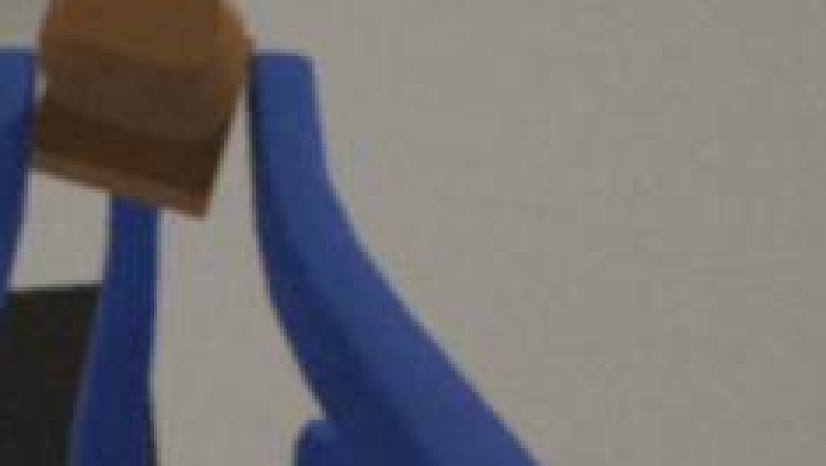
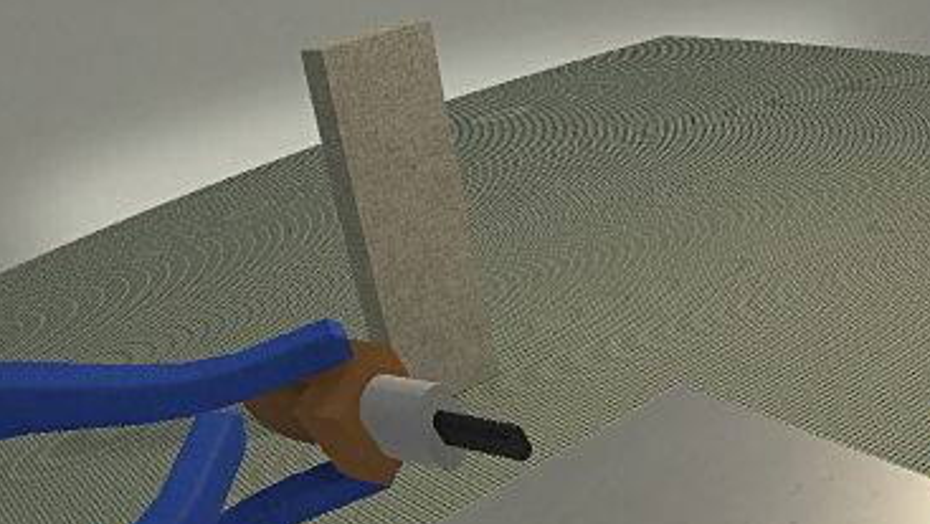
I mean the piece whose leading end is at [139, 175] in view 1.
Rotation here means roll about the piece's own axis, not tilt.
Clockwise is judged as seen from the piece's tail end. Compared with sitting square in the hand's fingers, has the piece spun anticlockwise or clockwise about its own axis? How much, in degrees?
15.1° clockwise
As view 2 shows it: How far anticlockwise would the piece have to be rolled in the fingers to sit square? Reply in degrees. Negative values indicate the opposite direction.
-15.1
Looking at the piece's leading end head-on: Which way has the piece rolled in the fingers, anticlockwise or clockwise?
anticlockwise
